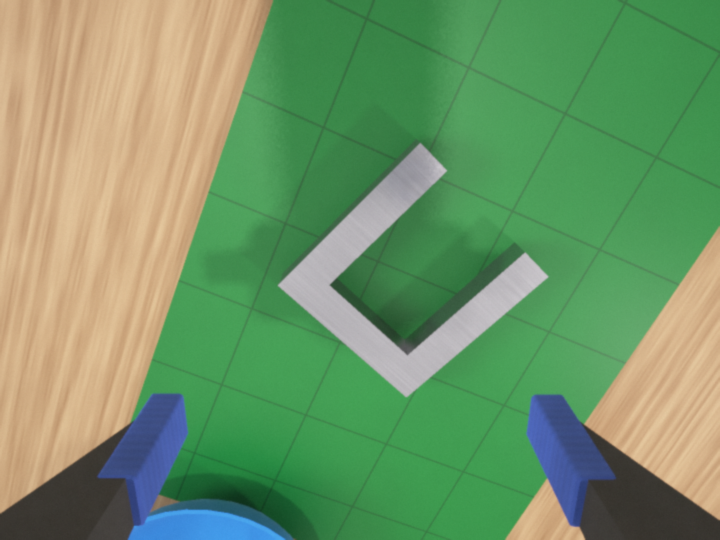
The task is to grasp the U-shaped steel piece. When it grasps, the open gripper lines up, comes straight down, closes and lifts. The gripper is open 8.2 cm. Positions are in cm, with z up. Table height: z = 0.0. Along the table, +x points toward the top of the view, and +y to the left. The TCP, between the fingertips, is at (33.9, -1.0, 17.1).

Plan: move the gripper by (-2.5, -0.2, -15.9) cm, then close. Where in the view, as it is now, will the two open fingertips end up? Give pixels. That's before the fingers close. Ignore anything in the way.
(285, 278) and (437, 278)

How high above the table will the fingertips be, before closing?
1.2 cm

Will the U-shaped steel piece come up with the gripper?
No.
